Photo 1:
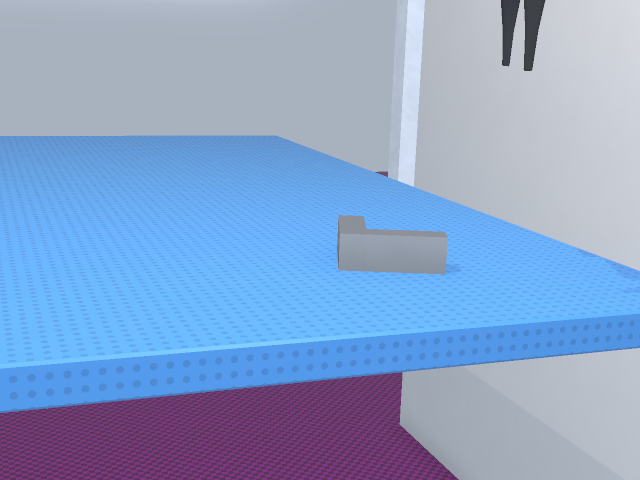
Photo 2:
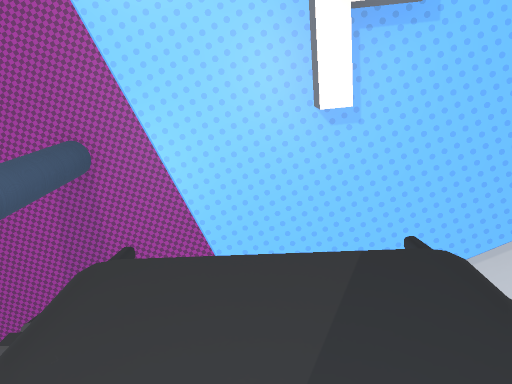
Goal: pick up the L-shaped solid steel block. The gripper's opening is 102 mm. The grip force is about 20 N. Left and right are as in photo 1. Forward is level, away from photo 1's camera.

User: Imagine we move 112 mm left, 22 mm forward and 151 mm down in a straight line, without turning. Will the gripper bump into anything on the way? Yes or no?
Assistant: Yes
